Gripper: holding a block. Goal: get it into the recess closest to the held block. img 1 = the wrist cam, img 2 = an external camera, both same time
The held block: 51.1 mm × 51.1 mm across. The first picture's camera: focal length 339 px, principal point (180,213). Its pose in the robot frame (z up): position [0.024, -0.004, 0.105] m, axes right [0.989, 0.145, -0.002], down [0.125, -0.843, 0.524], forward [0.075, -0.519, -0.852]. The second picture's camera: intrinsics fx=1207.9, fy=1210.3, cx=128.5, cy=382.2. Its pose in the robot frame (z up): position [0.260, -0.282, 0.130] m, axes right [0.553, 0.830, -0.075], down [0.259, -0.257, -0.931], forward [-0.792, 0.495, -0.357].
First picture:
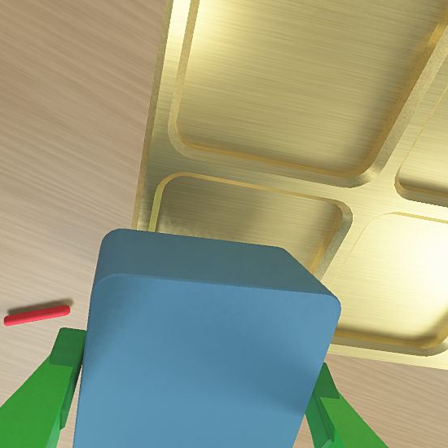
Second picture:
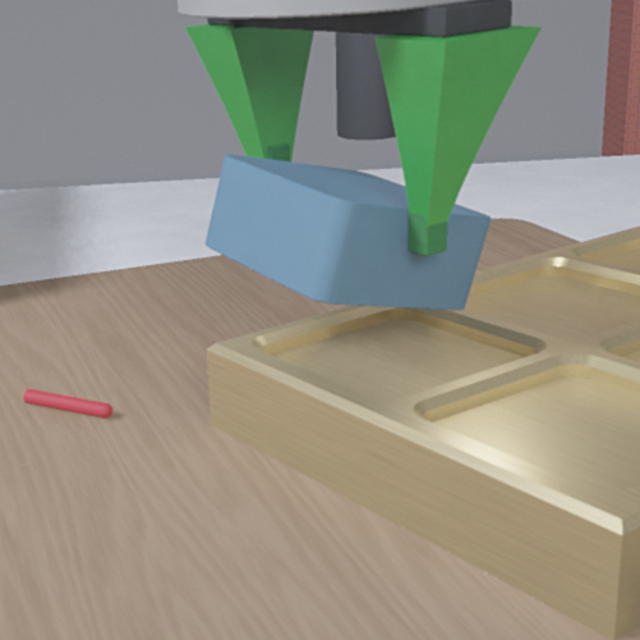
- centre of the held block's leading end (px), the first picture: (186,322)
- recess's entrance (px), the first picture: (235,266)
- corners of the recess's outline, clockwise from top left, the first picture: (166,175), (353,209), (285,333), (138,313)
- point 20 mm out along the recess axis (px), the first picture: (245,317)
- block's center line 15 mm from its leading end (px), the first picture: (196,361)
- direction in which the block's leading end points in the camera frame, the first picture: [-0.15, -0.31, 0.94]
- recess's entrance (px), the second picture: (395,343)
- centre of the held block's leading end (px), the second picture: (332,276)
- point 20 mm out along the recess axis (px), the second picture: (395,267)
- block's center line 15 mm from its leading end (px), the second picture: (347,219)
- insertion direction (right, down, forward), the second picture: [0.08, 0.93, 0.36]
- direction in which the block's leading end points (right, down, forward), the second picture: [-0.20, 0.93, 0.31]
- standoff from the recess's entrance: 16.7 mm
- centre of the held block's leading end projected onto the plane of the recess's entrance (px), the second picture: (333,338)
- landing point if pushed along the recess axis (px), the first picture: (185,280)

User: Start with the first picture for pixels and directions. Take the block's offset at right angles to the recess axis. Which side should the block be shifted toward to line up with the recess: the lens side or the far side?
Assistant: the lens side

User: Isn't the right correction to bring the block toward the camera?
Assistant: Yes

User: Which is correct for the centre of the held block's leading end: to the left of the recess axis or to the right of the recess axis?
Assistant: left

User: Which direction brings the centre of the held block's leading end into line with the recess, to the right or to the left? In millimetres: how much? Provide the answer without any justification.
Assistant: right, 15.9 mm

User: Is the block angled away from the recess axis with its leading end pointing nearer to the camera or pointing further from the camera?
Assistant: further

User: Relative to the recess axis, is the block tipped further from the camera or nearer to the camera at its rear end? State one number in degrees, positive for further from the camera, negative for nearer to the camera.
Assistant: -12
